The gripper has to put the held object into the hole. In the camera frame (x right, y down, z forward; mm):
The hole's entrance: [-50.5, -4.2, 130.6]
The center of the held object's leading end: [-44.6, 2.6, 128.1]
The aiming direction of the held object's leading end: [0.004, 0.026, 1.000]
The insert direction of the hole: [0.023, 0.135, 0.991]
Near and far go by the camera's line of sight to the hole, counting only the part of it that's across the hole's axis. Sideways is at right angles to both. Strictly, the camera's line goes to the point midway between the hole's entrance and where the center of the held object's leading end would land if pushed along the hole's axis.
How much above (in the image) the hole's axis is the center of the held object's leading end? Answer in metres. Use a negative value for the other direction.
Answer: -0.0046
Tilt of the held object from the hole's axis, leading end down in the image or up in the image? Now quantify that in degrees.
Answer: up, 6 degrees
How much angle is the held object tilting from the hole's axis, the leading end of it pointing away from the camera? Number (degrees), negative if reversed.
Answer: 3
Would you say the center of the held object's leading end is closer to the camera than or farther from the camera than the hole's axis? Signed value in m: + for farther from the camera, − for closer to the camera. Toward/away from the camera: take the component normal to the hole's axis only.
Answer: -0.0080
